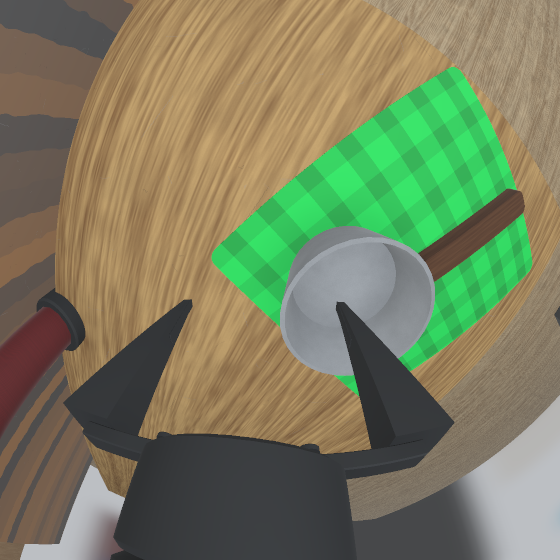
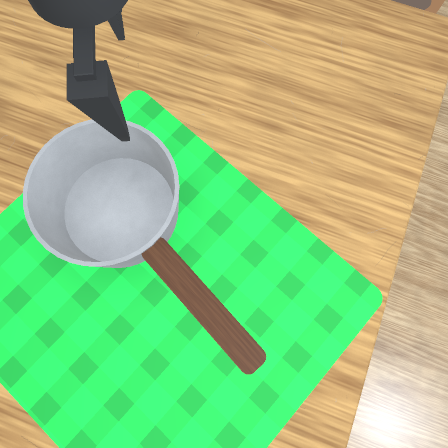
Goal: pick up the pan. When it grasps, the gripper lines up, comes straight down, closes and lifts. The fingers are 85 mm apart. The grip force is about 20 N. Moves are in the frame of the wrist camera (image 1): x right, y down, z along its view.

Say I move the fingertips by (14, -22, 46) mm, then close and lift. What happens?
It swings in the fingers, since they grip too far from its center of mass.
